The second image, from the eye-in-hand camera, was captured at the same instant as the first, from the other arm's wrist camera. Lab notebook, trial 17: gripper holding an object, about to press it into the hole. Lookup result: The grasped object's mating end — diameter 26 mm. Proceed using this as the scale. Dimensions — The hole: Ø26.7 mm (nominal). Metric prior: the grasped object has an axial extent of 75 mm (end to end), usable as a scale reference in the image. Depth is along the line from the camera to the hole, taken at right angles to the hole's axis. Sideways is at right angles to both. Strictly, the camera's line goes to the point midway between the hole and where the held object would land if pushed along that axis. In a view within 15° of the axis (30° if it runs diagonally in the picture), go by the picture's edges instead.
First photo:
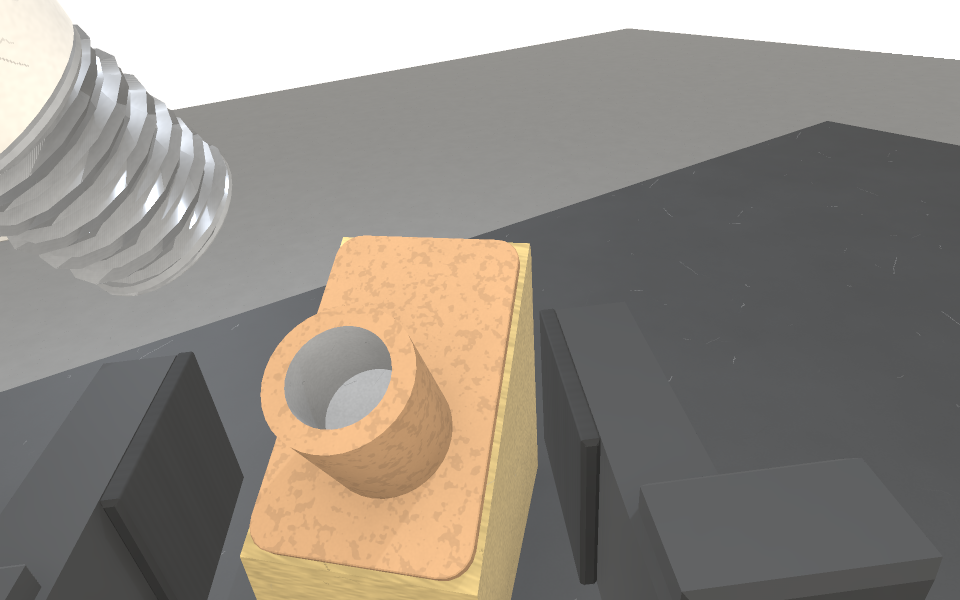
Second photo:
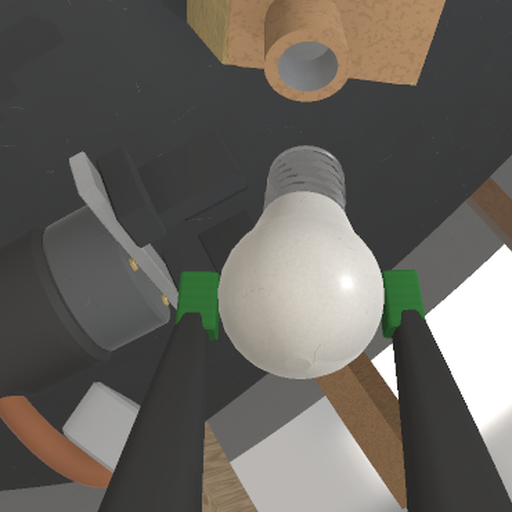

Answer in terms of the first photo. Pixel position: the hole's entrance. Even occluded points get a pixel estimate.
(337, 375)
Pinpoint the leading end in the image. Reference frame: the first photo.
(163, 219)
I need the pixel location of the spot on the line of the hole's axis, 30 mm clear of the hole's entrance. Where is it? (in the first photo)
(282, 314)
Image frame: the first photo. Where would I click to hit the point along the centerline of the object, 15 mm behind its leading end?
(69, 156)
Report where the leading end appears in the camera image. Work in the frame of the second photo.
(306, 175)
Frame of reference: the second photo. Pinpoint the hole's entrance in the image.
(307, 67)
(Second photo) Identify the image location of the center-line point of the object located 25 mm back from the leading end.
(304, 224)
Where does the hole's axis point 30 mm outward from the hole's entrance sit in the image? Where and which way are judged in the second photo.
(312, 109)
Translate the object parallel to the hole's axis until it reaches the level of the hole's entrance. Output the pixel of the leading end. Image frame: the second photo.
(297, 66)
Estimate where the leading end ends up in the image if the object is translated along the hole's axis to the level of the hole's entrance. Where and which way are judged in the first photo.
(333, 394)
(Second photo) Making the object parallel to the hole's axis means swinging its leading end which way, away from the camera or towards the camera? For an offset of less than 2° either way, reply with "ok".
towards
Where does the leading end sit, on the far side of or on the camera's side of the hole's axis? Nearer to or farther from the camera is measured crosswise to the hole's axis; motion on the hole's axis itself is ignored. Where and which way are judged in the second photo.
camera's side
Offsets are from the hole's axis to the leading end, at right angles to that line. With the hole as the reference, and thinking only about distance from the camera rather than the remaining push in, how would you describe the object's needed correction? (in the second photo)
Further from the camera
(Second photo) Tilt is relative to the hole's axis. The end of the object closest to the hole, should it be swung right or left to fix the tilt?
It should be swung left.
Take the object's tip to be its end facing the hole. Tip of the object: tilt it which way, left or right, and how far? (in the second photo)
4° to the left
